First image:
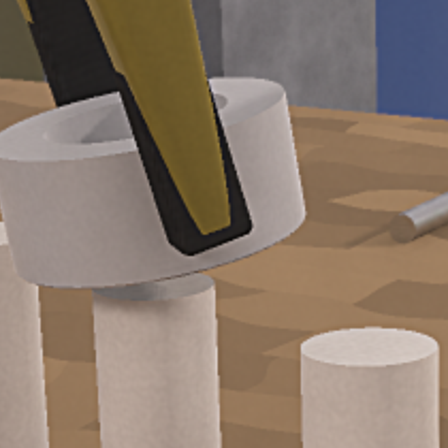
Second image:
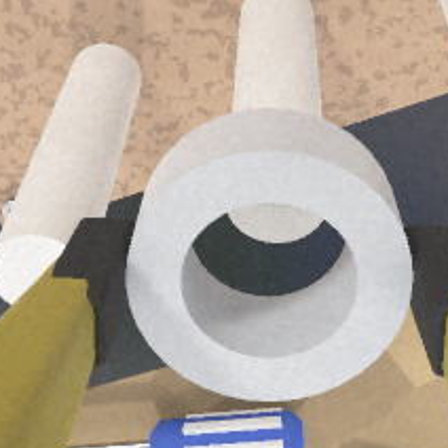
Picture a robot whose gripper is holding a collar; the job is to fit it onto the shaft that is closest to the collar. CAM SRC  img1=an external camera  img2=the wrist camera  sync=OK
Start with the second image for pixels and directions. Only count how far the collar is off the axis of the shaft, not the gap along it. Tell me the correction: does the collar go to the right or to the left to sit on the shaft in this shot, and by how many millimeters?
To the right, 1 millimeter
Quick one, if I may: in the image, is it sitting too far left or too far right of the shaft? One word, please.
left
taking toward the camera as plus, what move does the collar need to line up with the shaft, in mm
+1 mm
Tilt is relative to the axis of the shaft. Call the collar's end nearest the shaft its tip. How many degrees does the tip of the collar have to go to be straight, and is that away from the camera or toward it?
8°, toward the camera
